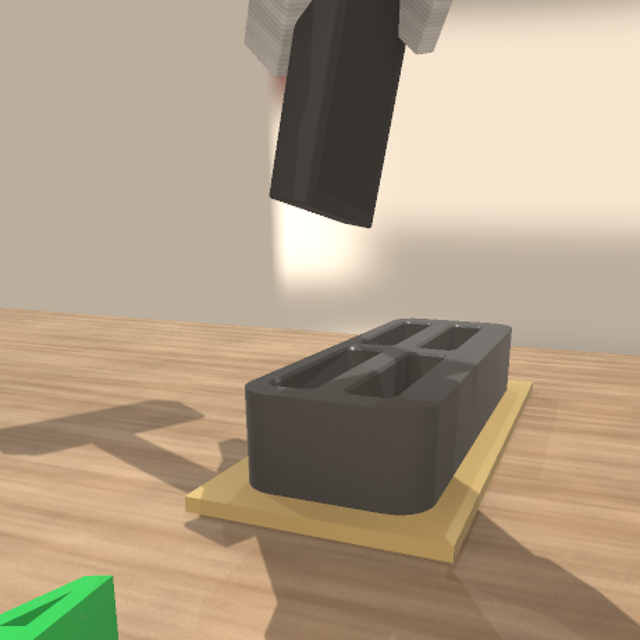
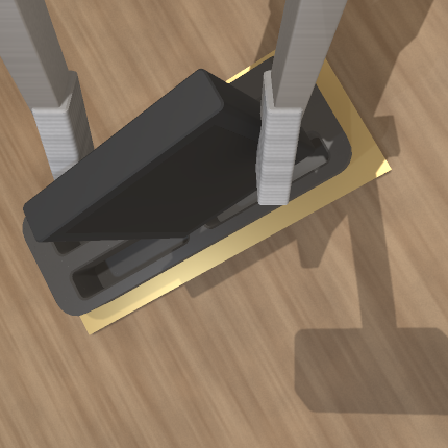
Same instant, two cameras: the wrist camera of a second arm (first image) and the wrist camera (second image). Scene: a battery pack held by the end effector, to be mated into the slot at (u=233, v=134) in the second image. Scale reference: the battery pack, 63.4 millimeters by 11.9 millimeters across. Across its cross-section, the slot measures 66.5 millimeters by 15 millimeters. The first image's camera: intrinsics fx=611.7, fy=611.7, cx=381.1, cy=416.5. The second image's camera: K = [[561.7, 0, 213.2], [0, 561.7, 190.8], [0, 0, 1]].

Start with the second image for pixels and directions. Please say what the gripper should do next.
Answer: Swing the battery pack's back end 10° to the right and 4° toward the bottom of the picture, pivoting on its leading end. Twist it 2° clockwise, as seen from its back end. Shift the battery pack 14 mm to the left and 23 mm toward the top of the picture. Then slide it straight in.
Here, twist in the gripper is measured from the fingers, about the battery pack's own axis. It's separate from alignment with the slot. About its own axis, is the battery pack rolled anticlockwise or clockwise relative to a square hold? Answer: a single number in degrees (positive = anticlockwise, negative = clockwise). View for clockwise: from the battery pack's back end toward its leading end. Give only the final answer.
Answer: 30
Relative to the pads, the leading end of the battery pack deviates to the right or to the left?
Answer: right
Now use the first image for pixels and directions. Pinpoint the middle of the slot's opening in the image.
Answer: x=401, y=371
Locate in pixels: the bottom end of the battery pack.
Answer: x=327, y=215
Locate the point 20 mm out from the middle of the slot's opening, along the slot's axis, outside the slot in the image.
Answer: x=403, y=312
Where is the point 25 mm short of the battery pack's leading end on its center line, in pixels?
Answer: x=340, y=134
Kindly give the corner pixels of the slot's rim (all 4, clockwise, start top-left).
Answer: x=343, y=392, x=408, y=351, x=446, y=355, x=391, y=397
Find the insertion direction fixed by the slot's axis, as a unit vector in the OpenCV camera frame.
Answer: [-0.02, 0.95, 0.30]
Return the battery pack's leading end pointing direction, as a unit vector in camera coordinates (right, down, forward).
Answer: [-0.20, 0.95, 0.24]
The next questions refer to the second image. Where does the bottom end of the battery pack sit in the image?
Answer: x=238, y=184
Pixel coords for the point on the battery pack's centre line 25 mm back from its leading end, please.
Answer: x=210, y=178
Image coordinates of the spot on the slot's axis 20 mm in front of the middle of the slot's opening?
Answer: x=223, y=130
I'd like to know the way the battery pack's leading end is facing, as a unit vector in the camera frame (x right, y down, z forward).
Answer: [0.42, 0.06, 0.90]
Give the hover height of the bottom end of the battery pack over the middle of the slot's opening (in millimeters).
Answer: 50
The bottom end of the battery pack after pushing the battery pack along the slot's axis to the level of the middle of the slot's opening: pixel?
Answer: x=262, y=183
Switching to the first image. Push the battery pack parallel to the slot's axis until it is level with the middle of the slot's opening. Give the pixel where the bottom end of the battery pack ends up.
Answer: x=328, y=364
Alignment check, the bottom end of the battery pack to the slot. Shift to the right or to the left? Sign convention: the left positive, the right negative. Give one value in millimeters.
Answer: -25
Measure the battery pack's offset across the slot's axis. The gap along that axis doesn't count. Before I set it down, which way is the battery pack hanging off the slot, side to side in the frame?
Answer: Left
